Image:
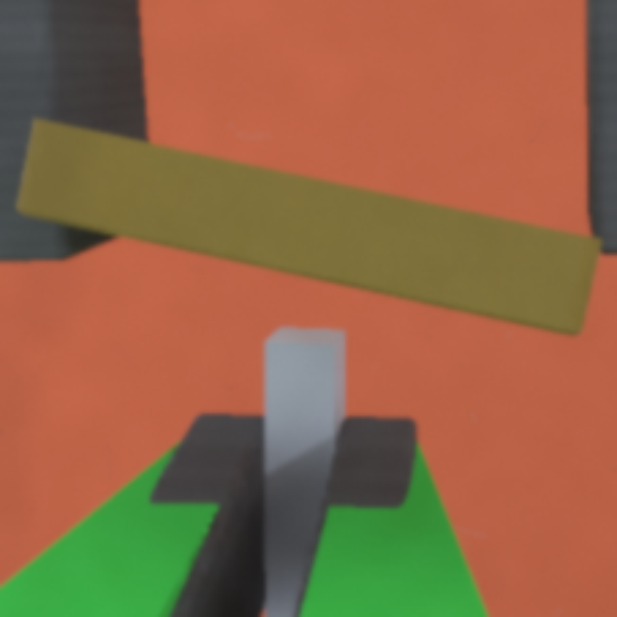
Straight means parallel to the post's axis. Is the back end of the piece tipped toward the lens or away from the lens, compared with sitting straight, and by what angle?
Away from the lens, 5°
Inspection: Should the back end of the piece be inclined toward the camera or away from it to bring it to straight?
The back end should be inclined 5° toward the camera.
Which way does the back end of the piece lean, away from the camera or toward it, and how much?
Away from the camera, 5 degrees.
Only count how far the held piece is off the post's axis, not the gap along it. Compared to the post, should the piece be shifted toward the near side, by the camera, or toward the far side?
Toward the far side, 25.0 mm.
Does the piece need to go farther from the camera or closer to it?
Farther from the camera, by 25.0 mm.
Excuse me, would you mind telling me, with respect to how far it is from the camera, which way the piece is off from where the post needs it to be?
Too near the camera
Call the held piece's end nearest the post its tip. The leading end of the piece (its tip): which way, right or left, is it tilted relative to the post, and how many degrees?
Left, 11°
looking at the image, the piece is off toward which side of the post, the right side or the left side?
the right side
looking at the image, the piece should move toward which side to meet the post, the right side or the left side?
the left side
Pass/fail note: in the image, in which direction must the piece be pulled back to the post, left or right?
Left
